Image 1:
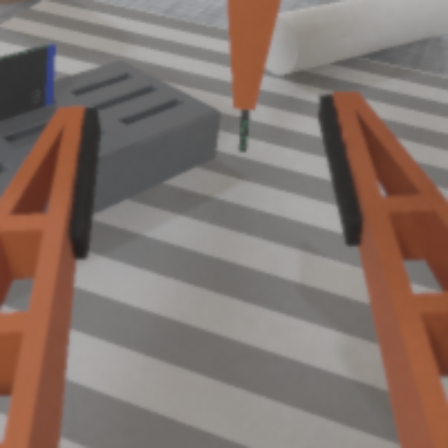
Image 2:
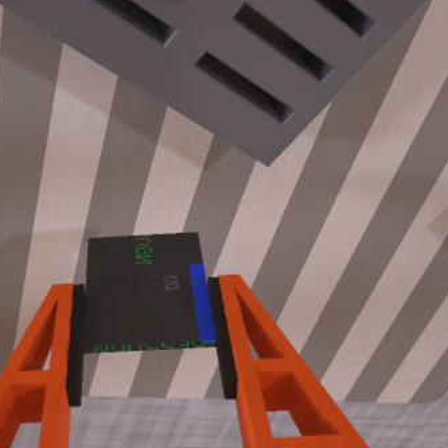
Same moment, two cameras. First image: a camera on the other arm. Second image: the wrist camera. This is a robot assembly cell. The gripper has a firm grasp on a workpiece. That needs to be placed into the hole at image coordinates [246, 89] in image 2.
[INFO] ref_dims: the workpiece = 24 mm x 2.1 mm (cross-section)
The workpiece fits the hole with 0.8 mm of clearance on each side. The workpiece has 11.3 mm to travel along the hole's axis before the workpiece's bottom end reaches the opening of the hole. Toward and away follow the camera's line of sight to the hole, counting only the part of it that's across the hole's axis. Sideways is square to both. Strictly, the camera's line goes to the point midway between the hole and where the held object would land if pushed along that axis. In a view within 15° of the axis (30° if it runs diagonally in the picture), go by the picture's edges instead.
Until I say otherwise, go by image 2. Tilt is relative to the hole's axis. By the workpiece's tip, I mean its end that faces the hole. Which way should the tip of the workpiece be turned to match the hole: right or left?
Left

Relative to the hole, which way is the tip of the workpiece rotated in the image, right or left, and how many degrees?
Right, 5 degrees

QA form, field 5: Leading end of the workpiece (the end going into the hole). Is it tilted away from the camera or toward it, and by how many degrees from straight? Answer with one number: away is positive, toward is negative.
5°

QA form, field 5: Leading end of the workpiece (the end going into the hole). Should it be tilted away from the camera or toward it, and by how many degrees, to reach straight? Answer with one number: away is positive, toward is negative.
-5°

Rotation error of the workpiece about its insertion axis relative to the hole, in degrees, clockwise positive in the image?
-39

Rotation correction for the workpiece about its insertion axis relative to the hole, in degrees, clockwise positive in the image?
+39

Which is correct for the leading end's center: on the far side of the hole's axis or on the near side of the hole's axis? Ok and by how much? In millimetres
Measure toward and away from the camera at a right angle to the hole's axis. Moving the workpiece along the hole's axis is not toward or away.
far side, 18.7 mm

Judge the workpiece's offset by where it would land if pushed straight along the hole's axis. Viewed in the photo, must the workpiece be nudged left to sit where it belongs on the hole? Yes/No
No

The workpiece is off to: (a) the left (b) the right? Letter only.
a
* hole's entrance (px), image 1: (152, 110)
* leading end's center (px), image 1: (243, 126)
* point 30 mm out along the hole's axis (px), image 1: (161, 21)
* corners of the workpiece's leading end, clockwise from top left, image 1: (240, 103), (247, 103), (246, 152), (238, 152)
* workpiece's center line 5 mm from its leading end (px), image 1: (244, 111)
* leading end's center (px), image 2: (143, 238)
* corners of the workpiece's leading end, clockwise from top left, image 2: (88, 237), (197, 231), (197, 238), (89, 244)
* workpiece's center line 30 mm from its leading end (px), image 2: (148, 338)
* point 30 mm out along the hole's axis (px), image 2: (294, 169)
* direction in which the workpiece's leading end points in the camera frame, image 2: [-0.01, -0.56, 0.83]
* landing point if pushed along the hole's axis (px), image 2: (135, 207)
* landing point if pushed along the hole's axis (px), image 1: (238, 162)
